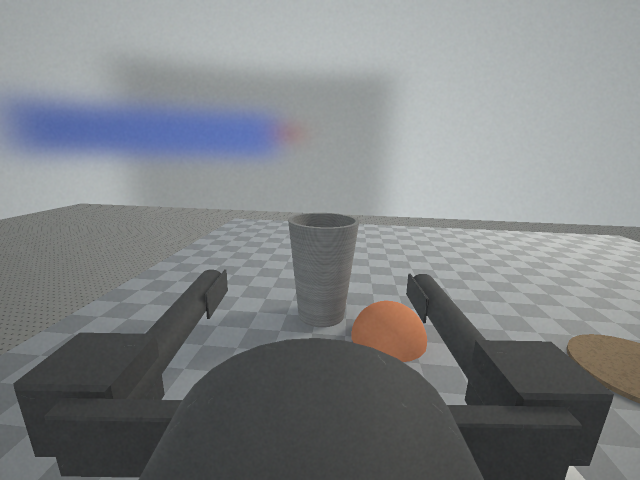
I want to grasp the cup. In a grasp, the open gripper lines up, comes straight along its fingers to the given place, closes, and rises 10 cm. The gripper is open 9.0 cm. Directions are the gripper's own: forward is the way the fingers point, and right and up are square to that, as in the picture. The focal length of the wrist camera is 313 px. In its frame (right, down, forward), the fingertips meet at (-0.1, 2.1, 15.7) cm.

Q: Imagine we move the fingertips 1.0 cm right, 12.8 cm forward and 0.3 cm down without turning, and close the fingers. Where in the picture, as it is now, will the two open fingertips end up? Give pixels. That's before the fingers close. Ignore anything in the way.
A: (279, 225) and (379, 227)

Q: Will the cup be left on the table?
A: No.

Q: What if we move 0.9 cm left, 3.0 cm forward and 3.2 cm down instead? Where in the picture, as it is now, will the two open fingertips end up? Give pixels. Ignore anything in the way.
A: (229, 308) and (374, 311)

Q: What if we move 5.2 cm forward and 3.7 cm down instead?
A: (252, 299) and (381, 301)

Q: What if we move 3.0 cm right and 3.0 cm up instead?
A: (286, 222) and (475, 226)

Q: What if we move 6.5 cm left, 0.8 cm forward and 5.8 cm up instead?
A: (87, 157) and (278, 161)

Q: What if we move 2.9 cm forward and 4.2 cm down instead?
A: (244, 323) and (388, 326)

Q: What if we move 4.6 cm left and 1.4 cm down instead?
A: (138, 304) and (314, 307)

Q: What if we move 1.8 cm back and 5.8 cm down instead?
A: (224, 403) and (405, 406)
